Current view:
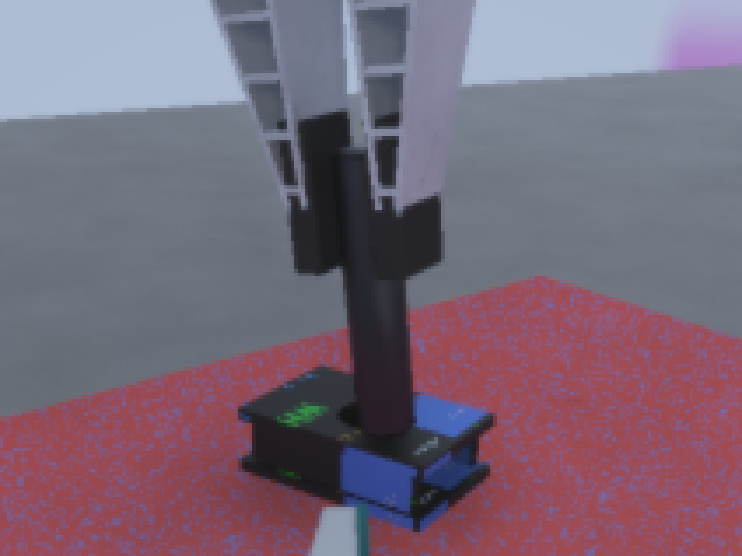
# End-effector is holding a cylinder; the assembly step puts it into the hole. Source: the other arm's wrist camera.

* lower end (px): [387, 429]
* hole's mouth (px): [370, 414]
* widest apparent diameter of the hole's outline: 68 px
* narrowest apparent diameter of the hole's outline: 28 px
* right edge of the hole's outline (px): [405, 416]
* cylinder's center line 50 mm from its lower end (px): [371, 251]
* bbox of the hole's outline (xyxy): [336, 401, 404, 429]
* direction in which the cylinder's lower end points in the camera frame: [0.09, 0.89, 0.45]
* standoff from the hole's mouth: 1 mm
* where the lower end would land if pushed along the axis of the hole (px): [387, 432]

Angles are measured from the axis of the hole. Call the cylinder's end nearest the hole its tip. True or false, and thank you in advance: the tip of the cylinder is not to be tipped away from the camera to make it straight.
False

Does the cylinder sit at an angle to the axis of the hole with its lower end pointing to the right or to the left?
right

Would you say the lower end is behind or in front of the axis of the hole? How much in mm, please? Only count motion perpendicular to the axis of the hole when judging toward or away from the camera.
Hard to tell from this view: somewhere between 21 mm in front and 10 mm in front. I'd look again from closer, or from another side.
